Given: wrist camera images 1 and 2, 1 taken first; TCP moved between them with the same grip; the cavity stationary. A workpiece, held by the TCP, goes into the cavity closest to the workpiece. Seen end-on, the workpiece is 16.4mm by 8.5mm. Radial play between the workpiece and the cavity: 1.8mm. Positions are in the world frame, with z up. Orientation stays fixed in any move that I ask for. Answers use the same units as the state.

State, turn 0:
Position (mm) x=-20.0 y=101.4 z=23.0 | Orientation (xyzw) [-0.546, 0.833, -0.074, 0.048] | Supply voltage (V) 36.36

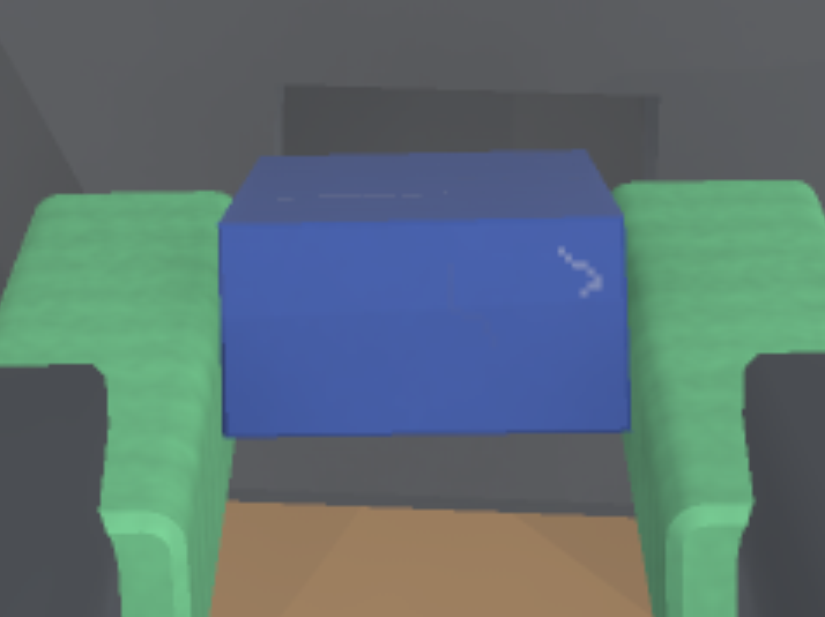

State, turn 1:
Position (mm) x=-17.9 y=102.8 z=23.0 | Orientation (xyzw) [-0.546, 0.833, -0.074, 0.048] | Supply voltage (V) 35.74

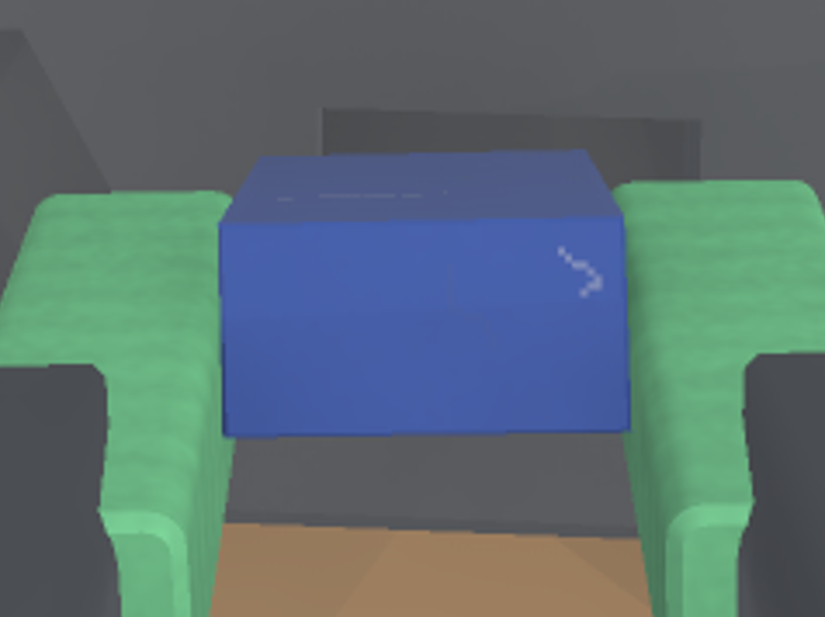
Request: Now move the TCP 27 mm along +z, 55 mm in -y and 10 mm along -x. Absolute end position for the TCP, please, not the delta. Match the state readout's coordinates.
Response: x=-27.9 y=47.8 z=50.0
